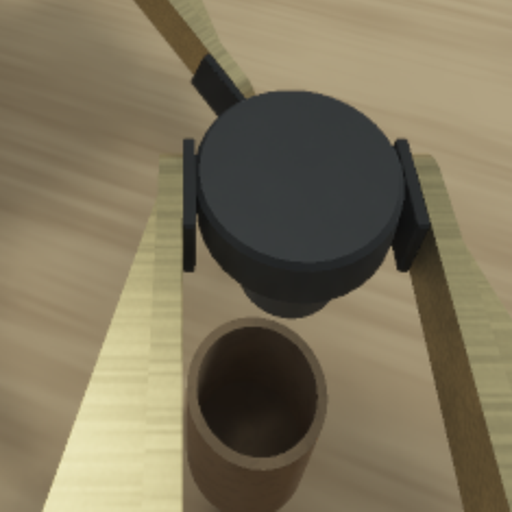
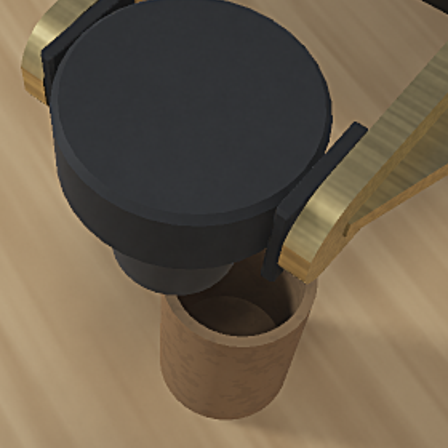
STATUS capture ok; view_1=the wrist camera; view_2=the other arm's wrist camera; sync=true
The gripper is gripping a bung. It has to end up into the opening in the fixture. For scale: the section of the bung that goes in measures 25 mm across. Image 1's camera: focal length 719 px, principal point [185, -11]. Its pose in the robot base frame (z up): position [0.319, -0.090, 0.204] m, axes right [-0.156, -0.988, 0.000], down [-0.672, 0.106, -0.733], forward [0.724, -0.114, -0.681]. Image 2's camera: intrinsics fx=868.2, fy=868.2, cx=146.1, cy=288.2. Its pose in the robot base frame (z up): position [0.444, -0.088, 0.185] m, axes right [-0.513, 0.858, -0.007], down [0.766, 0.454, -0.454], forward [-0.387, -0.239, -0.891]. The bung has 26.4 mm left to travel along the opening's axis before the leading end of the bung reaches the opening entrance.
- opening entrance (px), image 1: [256, 388]
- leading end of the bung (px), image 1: [287, 267]
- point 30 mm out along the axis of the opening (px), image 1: [267, 330]
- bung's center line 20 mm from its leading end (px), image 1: [292, 215]
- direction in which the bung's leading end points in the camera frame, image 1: [0.05, 0.73, 0.68]
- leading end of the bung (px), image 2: [174, 237]
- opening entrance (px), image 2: [239, 275]
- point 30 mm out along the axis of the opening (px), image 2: [255, 187]
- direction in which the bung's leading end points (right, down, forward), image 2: [-0.03, 0.43, 0.90]
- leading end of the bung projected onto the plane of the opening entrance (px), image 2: [171, 309]
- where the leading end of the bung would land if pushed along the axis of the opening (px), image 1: [276, 322]

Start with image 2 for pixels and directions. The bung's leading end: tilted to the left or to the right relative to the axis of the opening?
left

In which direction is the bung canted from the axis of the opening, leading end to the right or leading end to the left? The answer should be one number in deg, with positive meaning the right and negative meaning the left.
-2

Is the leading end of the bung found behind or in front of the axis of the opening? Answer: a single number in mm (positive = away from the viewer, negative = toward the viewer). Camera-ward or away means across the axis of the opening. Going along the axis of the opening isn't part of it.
-8.8

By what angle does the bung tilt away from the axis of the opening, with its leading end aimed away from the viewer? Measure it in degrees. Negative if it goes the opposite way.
1

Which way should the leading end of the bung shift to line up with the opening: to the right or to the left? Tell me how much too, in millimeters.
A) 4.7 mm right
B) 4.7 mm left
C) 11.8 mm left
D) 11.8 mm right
D

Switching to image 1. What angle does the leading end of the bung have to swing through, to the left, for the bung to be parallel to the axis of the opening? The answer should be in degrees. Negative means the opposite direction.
3
